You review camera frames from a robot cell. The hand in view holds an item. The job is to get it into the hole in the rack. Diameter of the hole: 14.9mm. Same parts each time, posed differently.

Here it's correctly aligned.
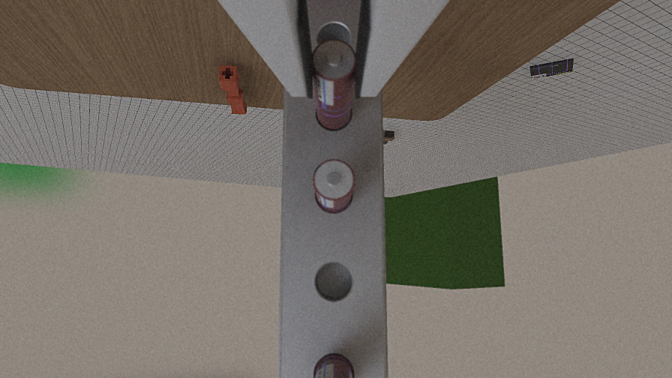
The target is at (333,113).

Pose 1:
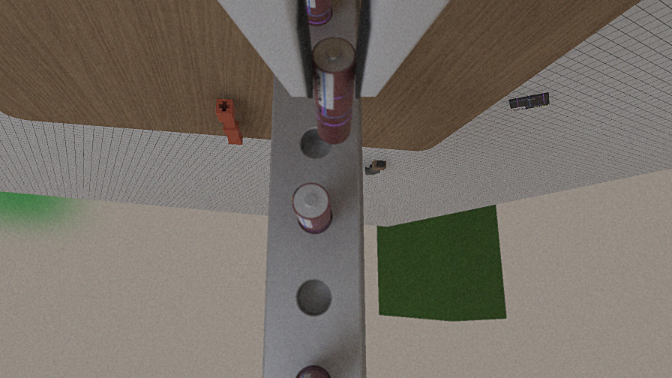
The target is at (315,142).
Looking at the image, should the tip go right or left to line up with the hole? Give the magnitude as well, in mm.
Left, 9 mm
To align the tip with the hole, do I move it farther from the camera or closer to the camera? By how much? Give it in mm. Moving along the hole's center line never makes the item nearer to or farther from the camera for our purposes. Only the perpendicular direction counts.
Farther, 2 mm
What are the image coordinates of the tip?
(334,129)
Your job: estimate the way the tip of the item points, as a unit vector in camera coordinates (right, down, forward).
[0.00, 0.35, 0.94]

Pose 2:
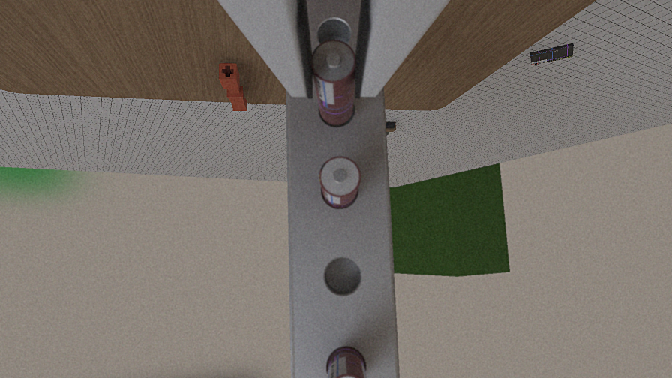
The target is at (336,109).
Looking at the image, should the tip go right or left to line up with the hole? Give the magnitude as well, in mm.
0 mm
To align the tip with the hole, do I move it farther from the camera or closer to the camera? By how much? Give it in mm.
0 mm
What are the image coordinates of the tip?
(336,109)
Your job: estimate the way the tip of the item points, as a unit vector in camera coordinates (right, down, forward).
[0.02, 0.12, 0.99]

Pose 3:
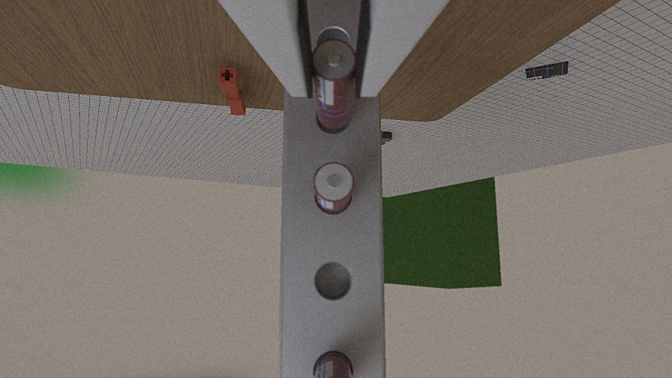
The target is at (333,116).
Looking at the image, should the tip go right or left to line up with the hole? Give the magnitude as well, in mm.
0 mm
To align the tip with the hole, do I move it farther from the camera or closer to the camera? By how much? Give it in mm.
0 mm
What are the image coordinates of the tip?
(333,113)
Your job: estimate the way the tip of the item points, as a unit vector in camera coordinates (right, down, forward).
[0.00, 0.17, 0.99]

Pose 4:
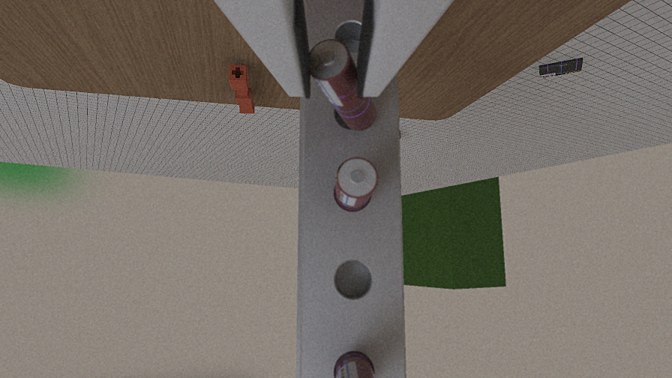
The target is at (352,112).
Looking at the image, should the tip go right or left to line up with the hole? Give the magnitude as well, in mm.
Left, 4 mm
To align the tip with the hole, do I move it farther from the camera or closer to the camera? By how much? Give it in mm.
Farther, 1 mm
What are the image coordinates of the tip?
(360,115)
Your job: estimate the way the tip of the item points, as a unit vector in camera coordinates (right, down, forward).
[0.27, 0.19, 0.94]

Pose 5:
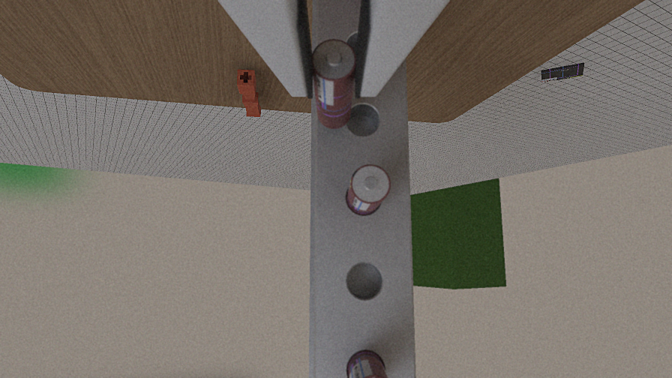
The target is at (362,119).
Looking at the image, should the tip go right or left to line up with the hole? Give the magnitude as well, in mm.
Right, 13 mm
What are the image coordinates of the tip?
(333,113)
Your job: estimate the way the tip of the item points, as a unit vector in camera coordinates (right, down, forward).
[0.00, 0.17, 0.99]

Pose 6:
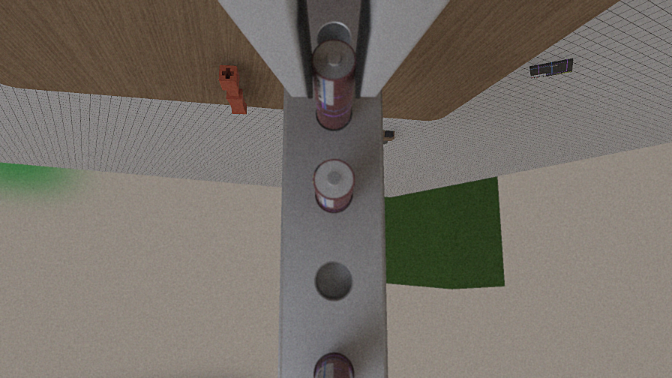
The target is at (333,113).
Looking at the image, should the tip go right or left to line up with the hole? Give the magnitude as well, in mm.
0 mm
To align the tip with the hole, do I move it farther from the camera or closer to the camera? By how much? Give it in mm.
0 mm
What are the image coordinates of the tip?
(333,113)
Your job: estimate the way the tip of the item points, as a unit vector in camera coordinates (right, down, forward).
[0.00, 0.17, 0.99]

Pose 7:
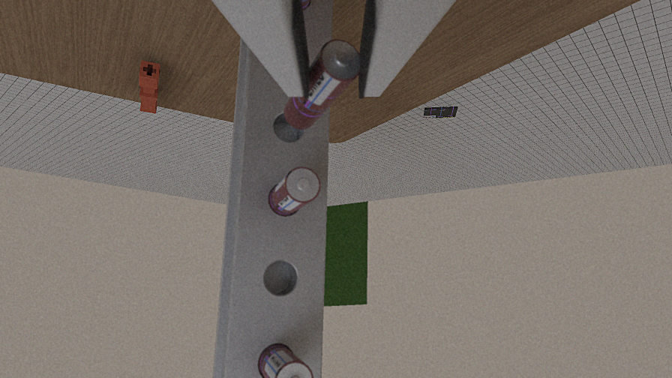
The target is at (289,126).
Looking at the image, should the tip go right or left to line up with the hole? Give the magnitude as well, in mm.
0 mm
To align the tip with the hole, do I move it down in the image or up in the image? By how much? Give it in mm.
Up, 2 mm
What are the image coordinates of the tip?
(300,113)
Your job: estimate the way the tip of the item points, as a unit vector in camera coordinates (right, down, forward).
[-0.34, 0.18, 0.92]
